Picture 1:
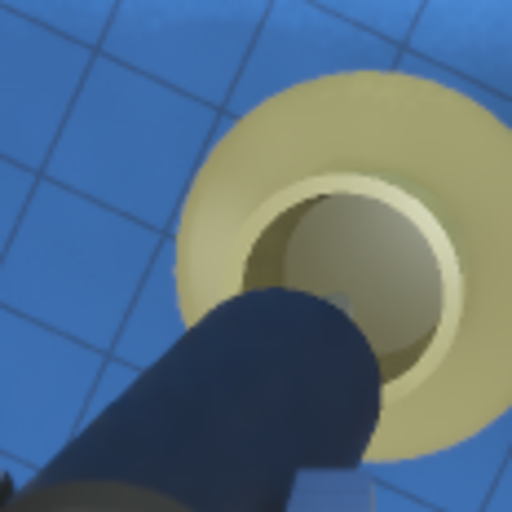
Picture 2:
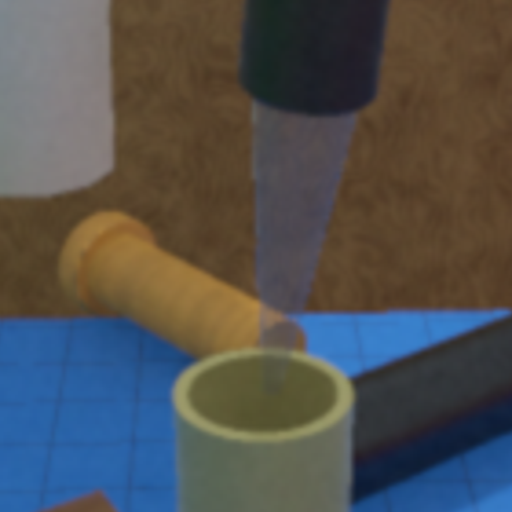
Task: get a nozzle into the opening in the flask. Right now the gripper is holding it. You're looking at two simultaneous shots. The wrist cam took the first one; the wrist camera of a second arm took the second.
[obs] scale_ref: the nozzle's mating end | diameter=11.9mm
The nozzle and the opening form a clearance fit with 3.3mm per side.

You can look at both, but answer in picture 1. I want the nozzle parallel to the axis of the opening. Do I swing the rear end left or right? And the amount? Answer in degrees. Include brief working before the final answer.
Leading end at (339, 304)
50 mm back along its center line: (253, 425)
If it were straight, that would be at (281, 356)
The difference has a component of 29.3 px left
At about 14.73 px/mm, that's 29.3 / 14.73 = 2.0 mm
Its rear end leans asin(2.0 / 50) = 2° that way, so its leading end points right
So: Right, 2°
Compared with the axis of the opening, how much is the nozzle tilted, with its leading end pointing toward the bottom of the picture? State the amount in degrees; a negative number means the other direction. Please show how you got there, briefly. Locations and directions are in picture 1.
Leading end at (339, 304)
50 mm back along its center line: (253, 425)
If it were straight, that would be at (281, 356)
The difference has a component of 68.5 px toward the bottom of the picture
At about 14.57 px/mm, that's 68.5 / 14.57 = 4.7 mm
Its rear end leans asin(4.7 / 50) = 5° that way, so its leading end points toward the top of the picture
So: -5
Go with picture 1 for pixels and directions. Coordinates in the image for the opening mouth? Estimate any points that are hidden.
(342, 293)
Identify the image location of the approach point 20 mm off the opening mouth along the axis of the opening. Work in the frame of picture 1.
(324, 309)
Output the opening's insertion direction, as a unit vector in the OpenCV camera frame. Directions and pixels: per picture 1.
[-0.04, -0.12, 0.99]
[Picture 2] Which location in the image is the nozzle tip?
(271, 389)
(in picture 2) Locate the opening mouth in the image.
(263, 392)
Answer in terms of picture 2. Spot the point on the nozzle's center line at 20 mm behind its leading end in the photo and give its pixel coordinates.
(289, 240)
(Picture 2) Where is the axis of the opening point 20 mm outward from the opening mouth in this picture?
(262, 243)
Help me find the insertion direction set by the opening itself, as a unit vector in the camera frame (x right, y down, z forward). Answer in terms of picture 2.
[-0.01, 0.87, 0.50]
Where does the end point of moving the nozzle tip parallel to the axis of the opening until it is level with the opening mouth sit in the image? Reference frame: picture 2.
(271, 391)
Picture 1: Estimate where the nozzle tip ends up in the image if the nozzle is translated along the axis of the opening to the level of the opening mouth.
(339, 304)
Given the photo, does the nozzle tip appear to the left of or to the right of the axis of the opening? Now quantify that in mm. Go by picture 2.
Right, 1.0 mm
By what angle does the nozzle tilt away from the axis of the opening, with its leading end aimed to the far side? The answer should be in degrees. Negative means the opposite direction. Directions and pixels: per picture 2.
0
